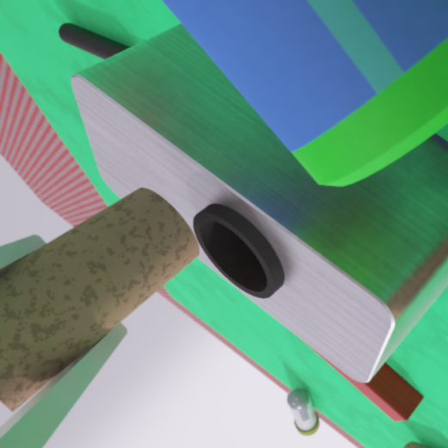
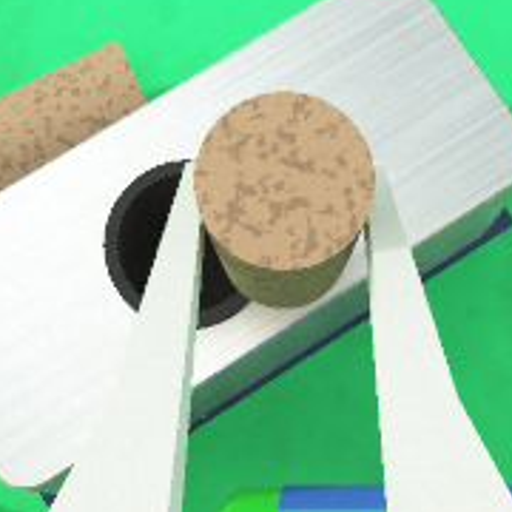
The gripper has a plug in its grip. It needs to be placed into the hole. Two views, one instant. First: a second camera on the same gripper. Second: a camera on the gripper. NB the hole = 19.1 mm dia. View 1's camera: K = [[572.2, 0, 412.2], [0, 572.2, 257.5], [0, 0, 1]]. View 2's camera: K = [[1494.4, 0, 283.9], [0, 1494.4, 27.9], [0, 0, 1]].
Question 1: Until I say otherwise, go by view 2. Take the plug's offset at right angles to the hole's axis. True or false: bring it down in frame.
False

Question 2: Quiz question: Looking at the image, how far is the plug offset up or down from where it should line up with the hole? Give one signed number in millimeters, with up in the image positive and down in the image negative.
-1.5 mm

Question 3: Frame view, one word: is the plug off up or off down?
down

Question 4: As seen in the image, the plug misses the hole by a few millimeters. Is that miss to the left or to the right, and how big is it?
To the right, 13.2 mm
